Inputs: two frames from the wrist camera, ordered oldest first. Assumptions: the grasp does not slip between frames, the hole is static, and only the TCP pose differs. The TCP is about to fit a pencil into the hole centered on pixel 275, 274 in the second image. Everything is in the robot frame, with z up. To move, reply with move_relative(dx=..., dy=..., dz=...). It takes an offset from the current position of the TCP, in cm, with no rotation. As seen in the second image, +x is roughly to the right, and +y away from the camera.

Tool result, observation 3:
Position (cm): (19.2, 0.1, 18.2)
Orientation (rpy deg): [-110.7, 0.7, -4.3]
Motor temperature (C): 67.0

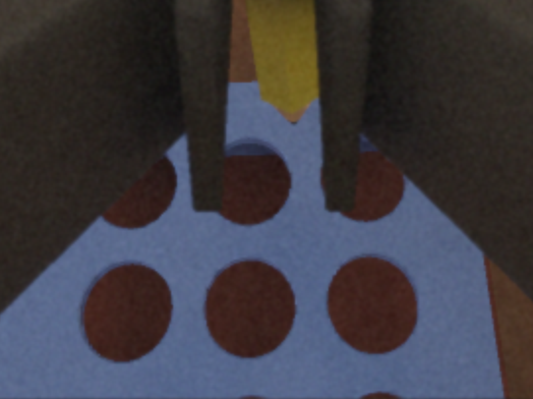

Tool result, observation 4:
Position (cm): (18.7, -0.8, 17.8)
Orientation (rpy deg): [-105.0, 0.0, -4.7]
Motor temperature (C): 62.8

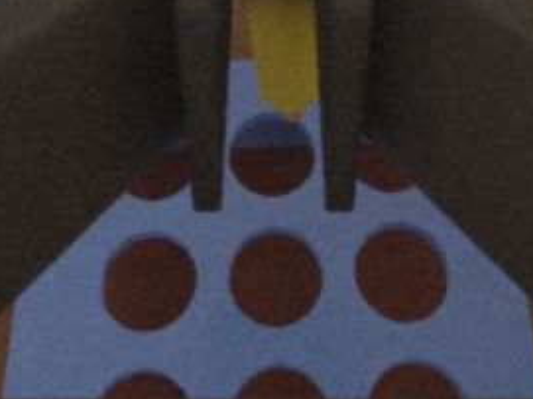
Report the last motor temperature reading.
62.8 C
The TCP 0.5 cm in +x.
move_relative(dx=0.5, dy=0.0, dz=0.0)
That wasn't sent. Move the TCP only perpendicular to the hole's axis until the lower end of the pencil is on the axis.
move_relative(dx=-0.3, dy=-1.2, dz=0.0)
